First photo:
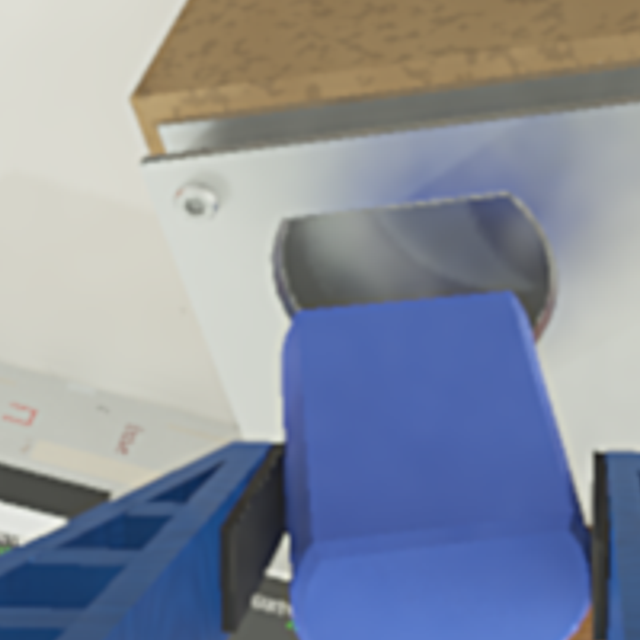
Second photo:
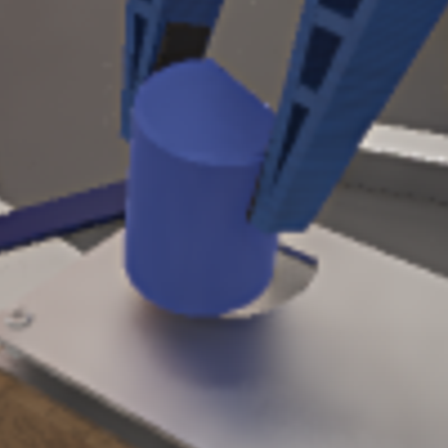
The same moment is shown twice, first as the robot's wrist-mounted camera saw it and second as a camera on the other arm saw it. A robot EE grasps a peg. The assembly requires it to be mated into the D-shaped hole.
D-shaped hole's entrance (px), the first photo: (414, 279)
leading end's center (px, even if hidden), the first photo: (406, 354)
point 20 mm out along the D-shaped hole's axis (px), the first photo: (391, 387)
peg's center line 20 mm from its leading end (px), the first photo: (425, 462)
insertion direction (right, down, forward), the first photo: [0.05, -0.58, 0.81]
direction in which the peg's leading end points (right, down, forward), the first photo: [-0.19, -0.54, 0.82]
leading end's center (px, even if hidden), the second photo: (198, 263)
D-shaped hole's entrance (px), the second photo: (235, 262)
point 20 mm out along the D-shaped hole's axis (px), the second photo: (228, 182)
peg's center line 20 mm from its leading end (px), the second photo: (208, 190)
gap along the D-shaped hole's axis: 4 mm
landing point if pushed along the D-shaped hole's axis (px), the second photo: (200, 279)
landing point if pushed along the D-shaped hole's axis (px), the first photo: (411, 334)
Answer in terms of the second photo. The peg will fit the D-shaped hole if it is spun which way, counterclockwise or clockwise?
counterclockwise
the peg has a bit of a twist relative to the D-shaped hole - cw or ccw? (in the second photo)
cw
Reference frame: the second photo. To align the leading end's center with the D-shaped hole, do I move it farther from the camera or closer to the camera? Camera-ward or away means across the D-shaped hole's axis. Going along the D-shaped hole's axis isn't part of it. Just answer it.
farther
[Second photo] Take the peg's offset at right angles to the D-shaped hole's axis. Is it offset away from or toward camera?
Toward
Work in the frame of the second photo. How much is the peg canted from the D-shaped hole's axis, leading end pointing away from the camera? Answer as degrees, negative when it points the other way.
9.6
